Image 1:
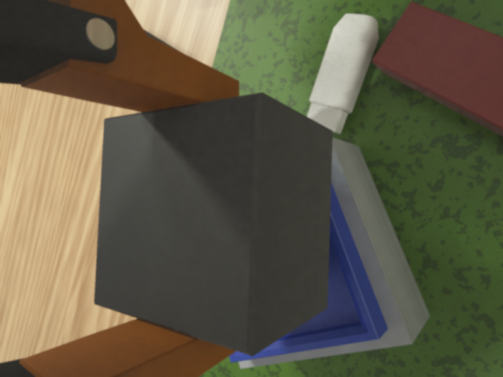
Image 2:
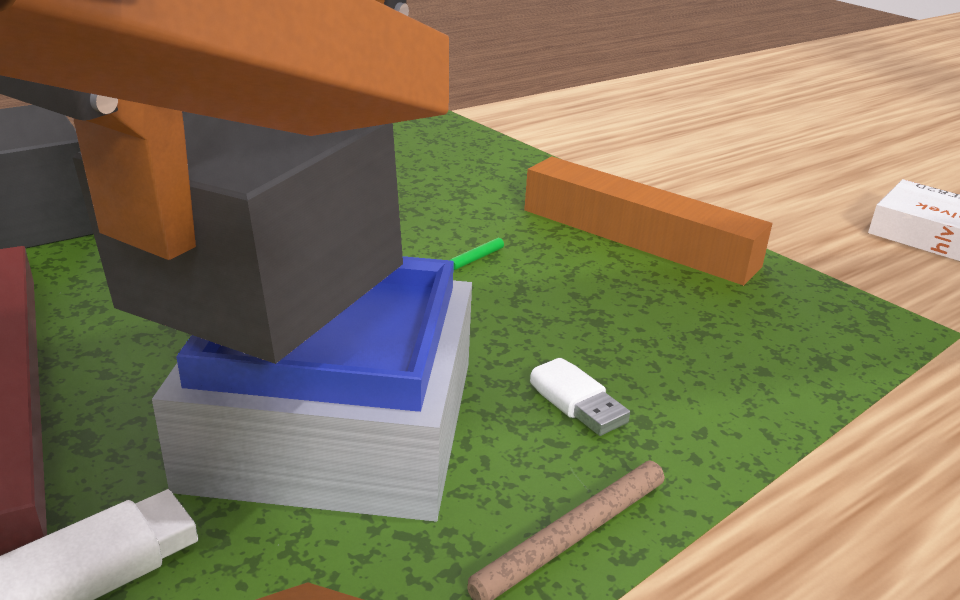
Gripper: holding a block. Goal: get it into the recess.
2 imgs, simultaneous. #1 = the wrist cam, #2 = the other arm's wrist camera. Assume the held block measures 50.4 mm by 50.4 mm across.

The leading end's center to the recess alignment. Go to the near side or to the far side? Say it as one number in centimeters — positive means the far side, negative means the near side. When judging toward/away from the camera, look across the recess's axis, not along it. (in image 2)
+1.19

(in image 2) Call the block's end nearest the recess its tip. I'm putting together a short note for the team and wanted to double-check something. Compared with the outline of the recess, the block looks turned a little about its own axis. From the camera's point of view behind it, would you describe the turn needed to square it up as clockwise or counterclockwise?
Counterclockwise

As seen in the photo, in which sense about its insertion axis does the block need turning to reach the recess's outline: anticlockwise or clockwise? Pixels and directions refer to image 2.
anticlockwise

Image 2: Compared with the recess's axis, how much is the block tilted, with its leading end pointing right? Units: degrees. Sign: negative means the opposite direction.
+4

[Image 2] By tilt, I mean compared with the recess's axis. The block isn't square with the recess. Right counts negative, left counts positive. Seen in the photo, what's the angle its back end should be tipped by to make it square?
-4°

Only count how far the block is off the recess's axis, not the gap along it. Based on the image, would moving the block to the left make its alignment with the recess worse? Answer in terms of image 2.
Yes

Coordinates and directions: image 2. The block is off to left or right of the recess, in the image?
Left

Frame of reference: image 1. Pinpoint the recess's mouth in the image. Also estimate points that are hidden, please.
(266, 265)

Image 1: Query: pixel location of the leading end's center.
(257, 213)

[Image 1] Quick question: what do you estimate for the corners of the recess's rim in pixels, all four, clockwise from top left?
(199, 221), (301, 170), (359, 327), (235, 350)

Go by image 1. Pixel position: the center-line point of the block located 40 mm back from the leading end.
(164, 215)

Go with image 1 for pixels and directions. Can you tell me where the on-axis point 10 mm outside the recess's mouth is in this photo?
(250, 270)

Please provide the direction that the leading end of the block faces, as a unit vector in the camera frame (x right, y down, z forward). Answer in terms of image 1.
[0.55, 0.05, 0.84]

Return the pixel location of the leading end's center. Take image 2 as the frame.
(264, 288)

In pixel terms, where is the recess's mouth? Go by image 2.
(328, 302)

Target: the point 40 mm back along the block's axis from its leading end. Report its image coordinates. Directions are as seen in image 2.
(238, 137)

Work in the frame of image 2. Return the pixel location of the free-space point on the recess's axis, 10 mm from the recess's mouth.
(327, 270)

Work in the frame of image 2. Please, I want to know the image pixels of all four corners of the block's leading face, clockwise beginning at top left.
(120, 310), (255, 229), (398, 267), (275, 363)

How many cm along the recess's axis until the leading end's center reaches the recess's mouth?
1.28 cm

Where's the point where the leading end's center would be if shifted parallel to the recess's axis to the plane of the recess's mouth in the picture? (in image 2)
(268, 330)

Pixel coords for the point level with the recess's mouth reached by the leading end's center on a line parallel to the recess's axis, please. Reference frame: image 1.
(277, 212)
